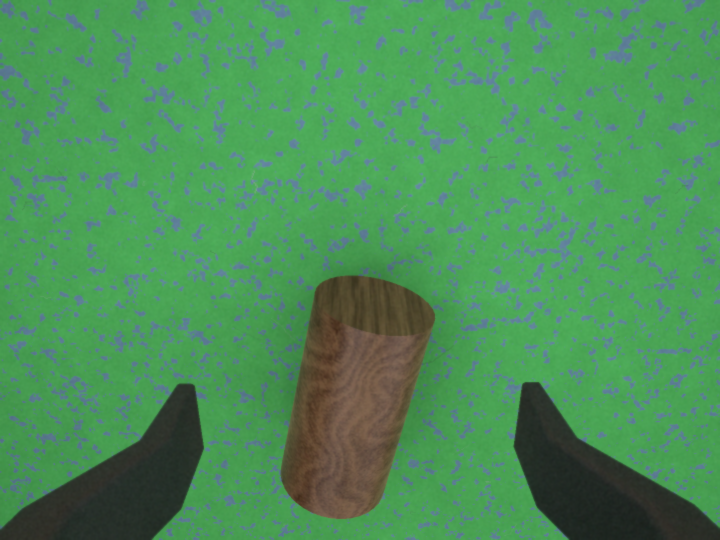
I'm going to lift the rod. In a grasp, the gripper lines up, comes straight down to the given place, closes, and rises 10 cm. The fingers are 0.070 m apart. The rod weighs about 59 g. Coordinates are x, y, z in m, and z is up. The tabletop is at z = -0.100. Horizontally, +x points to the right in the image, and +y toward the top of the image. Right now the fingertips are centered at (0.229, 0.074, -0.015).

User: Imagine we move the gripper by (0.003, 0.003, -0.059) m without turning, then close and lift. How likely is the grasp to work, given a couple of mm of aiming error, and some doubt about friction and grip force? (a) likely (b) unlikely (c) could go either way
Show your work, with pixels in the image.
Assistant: Open fingertips: (256, 289) and (477, 288)
Their height above the table: 0.026 m
Way in: clear.
The fingers overlap it by 0.015 m from their tips.
They meet a corner or a slope.
That's too steep for friction to hold.
Answer: b

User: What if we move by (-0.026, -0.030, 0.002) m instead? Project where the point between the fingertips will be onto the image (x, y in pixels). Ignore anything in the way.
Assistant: (249, 527)

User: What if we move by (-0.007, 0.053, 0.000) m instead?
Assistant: (320, 180)

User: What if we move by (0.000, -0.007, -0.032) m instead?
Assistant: (358, 365)

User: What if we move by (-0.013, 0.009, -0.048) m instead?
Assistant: (312, 285)
